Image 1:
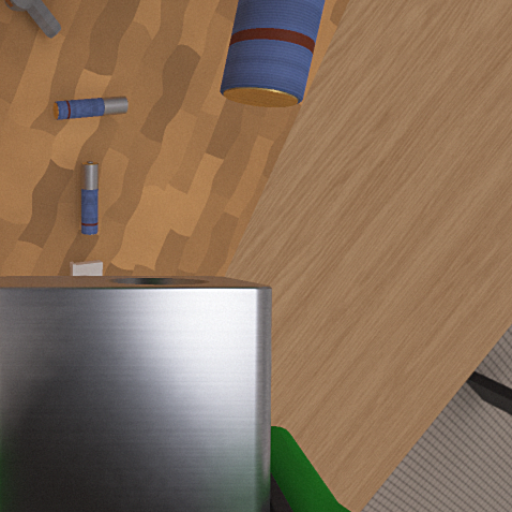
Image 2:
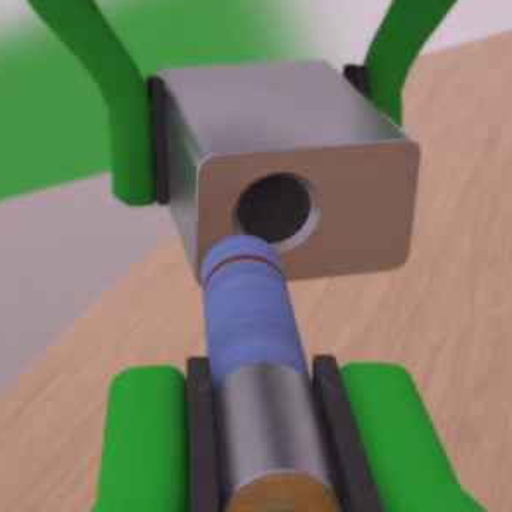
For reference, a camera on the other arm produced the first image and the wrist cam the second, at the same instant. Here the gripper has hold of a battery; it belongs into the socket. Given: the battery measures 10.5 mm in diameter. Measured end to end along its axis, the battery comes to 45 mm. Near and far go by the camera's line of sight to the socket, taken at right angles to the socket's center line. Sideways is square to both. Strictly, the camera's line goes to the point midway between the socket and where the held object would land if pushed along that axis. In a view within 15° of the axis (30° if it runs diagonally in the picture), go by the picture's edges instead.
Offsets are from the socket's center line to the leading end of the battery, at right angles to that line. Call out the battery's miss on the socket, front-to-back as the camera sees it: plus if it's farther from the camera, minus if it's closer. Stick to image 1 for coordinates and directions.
-3 mm

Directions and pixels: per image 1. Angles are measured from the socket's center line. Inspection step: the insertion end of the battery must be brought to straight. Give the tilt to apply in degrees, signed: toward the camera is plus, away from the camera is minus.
2°

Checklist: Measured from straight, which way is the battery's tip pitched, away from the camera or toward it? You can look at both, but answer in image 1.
The tip is pitched 2° away from the camera.

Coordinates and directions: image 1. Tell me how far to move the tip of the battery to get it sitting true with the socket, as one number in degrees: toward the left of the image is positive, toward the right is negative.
-11°

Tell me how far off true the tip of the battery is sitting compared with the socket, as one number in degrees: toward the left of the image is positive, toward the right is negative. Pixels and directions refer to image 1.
11°

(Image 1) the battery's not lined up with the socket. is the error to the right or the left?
to the right

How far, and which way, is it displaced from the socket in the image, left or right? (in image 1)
14 mm right

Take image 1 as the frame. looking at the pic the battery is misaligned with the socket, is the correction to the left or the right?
to the left
